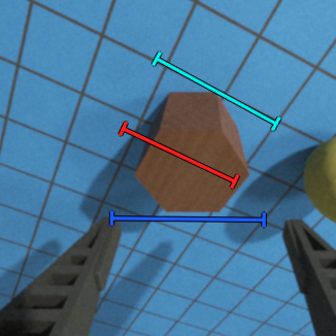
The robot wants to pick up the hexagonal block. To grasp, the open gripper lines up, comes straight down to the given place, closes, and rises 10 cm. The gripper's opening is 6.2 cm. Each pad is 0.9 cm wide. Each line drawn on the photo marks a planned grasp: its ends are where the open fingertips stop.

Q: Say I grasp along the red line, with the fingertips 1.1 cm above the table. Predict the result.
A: It's held firmly, and lifts cleanly.
